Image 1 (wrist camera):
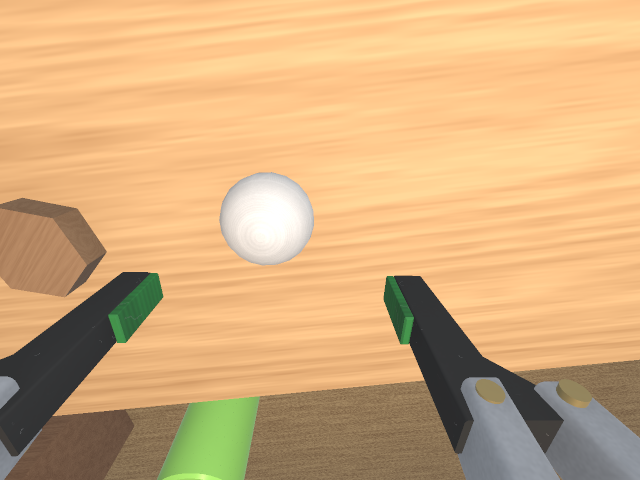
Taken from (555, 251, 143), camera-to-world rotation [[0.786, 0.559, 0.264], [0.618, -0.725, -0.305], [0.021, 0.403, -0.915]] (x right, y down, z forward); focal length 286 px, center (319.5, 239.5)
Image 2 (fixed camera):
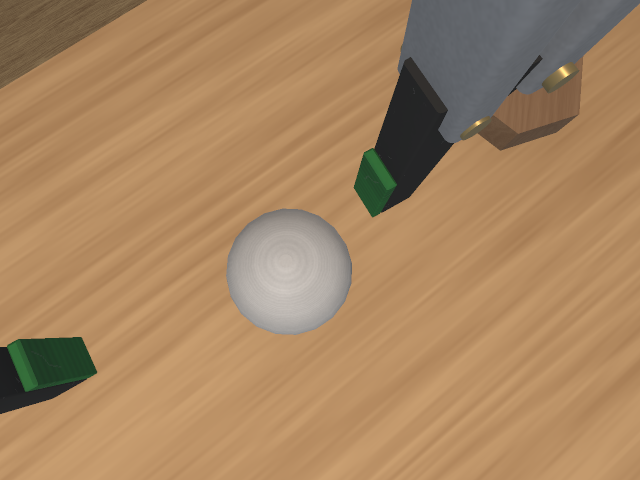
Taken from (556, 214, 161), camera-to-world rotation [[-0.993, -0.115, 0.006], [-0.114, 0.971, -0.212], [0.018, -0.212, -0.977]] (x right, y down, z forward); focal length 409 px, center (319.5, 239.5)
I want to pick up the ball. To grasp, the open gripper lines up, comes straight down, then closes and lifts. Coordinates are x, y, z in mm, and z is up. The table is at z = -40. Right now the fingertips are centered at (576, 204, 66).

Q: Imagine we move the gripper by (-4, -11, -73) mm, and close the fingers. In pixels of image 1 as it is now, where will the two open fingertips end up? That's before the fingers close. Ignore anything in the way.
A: (209, 223) and (336, 225)

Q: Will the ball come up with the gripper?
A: Yes

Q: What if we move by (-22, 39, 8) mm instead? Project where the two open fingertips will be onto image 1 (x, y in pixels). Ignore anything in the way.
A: (129, 139) and (437, 147)

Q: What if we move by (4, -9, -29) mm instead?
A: (194, 267) and (361, 269)

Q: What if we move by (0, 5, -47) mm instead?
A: (215, 222) and (369, 224)

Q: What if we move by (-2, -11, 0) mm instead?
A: (140, 304) and (356, 307)

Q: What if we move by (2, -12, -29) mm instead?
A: (188, 268) and (354, 270)

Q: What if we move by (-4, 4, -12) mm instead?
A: (174, 251) and (377, 254)

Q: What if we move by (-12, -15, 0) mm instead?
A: (105, 298) and (326, 300)

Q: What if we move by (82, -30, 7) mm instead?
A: (310, 450) and (483, 449)
